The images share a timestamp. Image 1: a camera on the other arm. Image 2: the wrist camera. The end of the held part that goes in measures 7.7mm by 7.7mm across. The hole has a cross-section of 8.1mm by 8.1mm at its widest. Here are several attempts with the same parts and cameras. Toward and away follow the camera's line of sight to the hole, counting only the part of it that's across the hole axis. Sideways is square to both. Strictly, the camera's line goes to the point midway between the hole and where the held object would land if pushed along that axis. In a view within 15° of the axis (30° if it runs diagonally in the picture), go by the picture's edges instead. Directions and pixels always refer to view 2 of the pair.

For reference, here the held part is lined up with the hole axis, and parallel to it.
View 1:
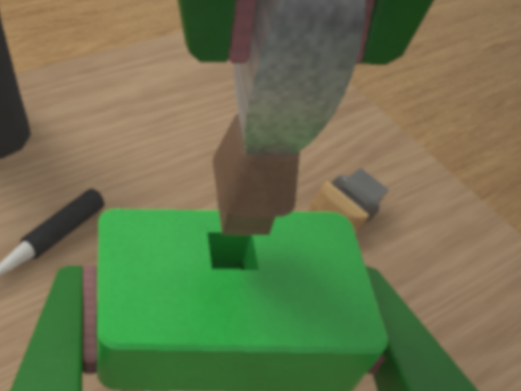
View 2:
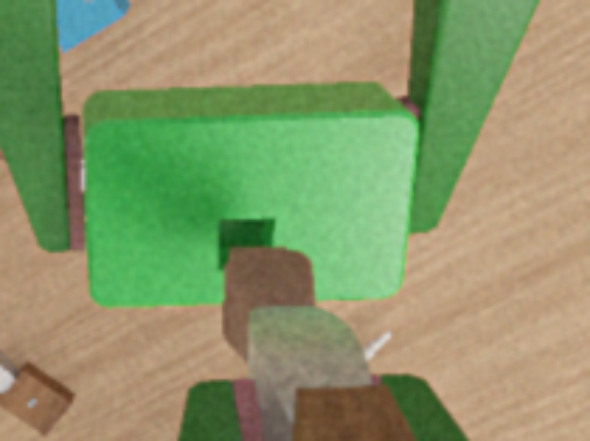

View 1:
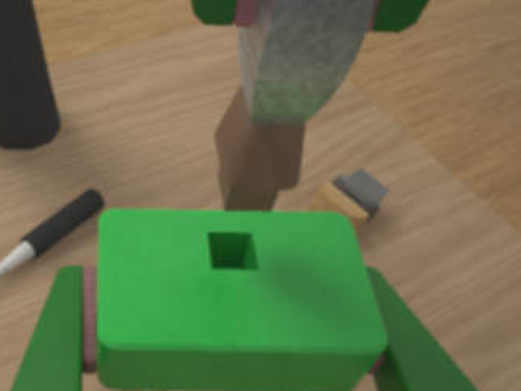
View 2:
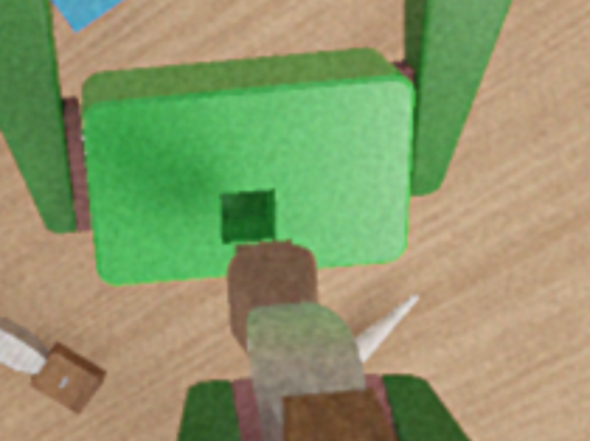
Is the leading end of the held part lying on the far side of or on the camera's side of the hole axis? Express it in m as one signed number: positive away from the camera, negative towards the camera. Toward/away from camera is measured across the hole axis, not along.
0.002
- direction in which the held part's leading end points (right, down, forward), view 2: [0.01, -0.45, 0.89]
